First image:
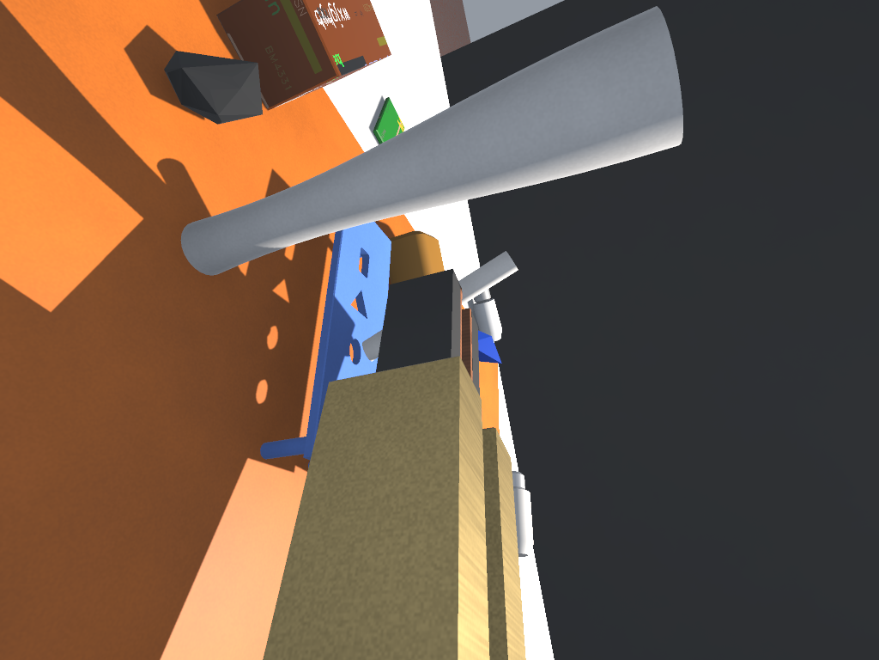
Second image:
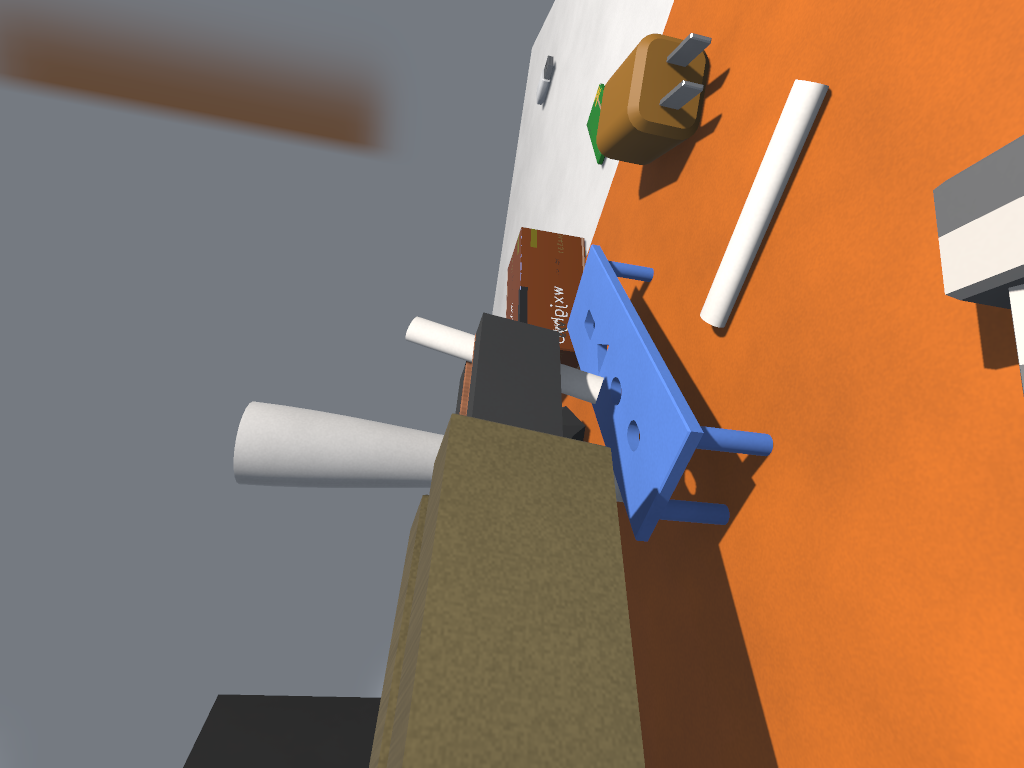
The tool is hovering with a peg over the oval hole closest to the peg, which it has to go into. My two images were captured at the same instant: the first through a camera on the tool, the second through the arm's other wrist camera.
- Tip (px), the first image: [367, 351]
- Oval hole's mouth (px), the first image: [355, 351]
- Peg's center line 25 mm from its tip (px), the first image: [429, 312]
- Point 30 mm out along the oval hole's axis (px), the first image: [434, 333]
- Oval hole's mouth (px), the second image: [615, 391]
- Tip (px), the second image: [599, 390]
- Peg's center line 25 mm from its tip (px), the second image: [514, 362]
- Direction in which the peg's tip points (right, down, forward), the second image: [0.94, 0.32, -0.14]
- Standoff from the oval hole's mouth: 5.0 mm
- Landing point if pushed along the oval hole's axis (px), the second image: [616, 393]
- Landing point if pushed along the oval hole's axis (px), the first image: [355, 354]
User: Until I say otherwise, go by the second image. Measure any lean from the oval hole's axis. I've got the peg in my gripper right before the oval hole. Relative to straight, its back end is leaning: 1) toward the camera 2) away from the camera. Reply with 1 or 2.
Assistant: 2
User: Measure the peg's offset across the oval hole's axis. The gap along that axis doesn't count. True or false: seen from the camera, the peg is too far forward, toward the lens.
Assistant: True
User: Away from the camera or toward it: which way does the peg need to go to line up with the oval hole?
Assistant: away
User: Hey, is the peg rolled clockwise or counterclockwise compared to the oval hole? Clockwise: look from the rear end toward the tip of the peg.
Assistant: Clockwise
